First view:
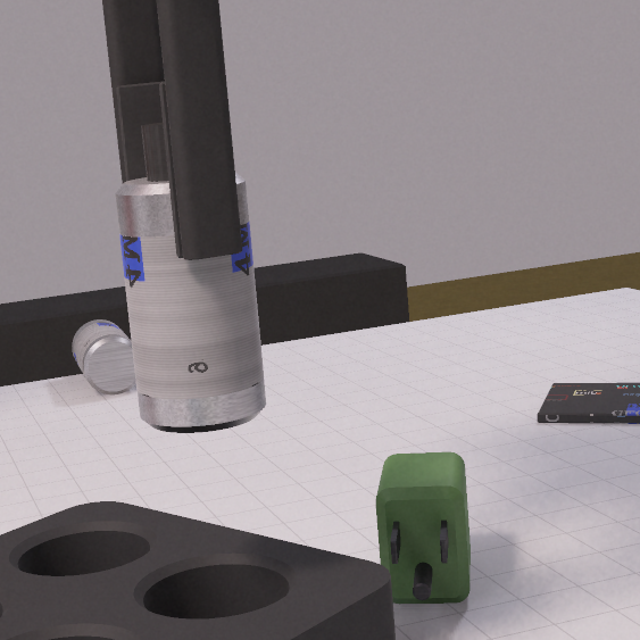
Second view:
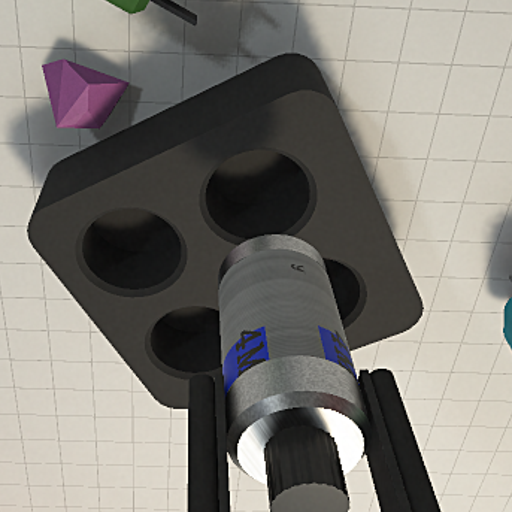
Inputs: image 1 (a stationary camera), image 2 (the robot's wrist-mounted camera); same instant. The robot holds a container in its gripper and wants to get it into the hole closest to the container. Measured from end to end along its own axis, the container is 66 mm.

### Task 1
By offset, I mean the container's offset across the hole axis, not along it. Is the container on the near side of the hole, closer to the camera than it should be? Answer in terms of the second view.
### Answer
Yes
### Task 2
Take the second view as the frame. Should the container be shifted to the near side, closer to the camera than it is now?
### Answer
No
